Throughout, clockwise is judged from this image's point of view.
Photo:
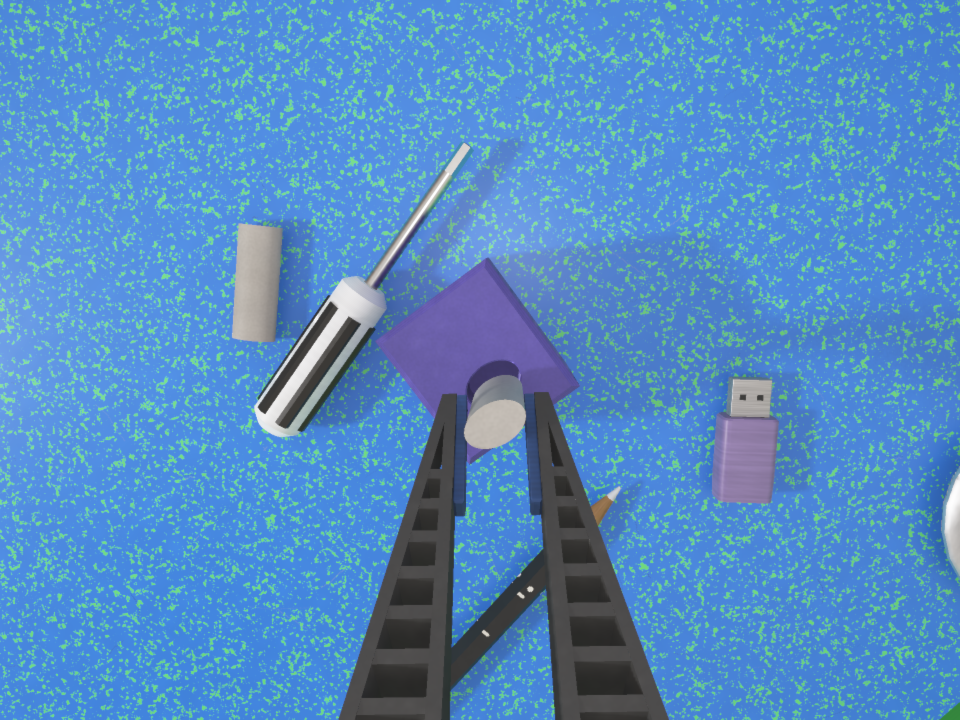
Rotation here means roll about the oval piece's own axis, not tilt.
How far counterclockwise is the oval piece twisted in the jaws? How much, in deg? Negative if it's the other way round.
28.4
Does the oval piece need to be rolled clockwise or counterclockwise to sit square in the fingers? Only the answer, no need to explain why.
Clockwise
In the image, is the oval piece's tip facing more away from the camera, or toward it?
Away
